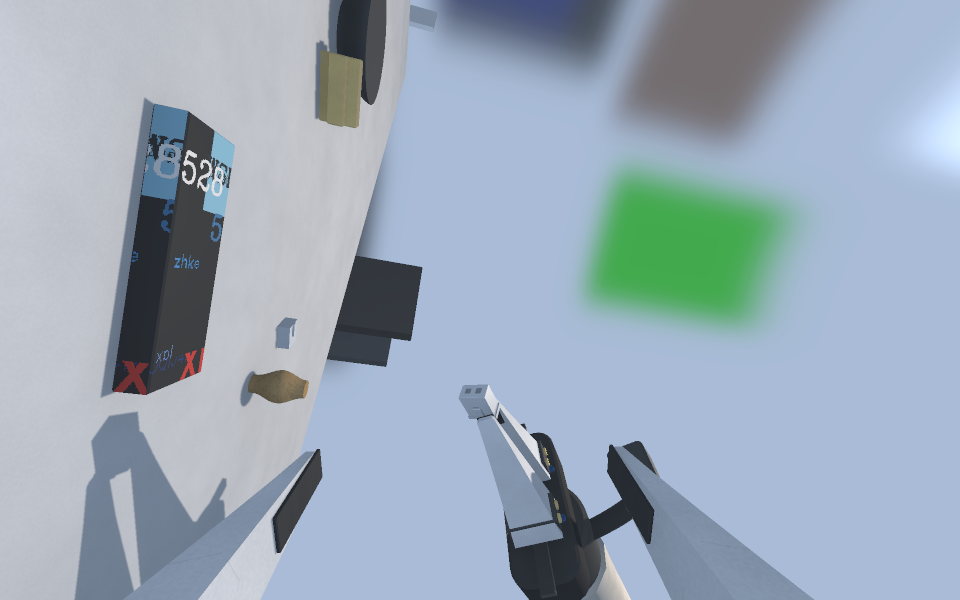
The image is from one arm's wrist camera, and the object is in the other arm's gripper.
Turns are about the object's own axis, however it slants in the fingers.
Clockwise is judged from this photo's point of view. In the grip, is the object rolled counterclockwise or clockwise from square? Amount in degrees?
Clockwise, 18 degrees

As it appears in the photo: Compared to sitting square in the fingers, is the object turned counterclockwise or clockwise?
Clockwise
